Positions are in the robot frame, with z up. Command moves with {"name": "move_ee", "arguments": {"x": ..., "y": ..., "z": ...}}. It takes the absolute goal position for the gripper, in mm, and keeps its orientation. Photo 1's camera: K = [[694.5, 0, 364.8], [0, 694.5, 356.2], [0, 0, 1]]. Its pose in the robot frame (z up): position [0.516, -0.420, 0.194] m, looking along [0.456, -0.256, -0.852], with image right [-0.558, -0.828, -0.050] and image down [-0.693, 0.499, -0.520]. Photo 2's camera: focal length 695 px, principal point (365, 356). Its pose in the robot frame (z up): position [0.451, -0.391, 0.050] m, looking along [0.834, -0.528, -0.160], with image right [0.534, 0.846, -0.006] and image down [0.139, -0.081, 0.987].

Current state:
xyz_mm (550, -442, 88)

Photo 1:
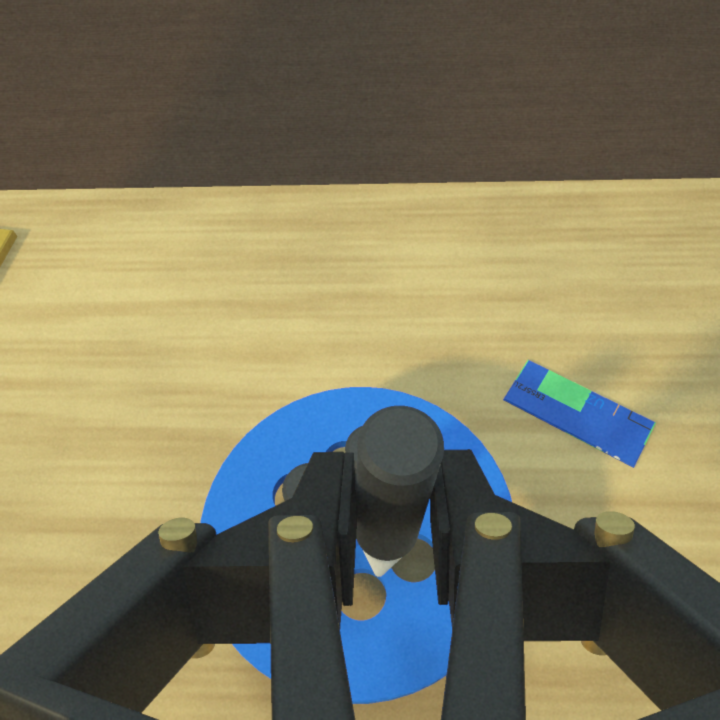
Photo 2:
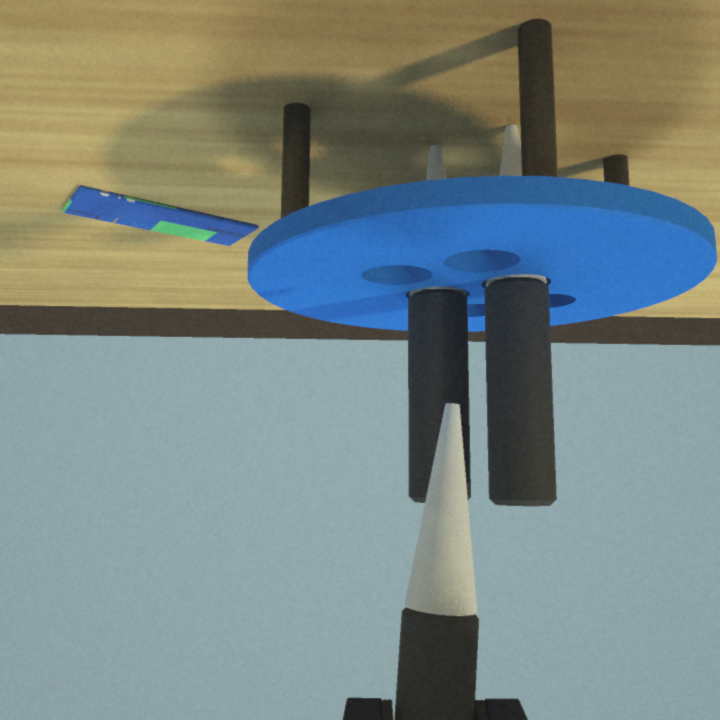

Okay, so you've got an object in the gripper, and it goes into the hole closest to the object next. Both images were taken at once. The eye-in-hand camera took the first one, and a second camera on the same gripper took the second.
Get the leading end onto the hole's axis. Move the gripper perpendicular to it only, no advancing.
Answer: {"name": "move_ee", "arguments": {"x": 553, "y": -438, "z": 88}}

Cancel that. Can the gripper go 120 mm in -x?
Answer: {"name": "move_ee", "arguments": {"x": 430, "y": -442, "z": 88}}
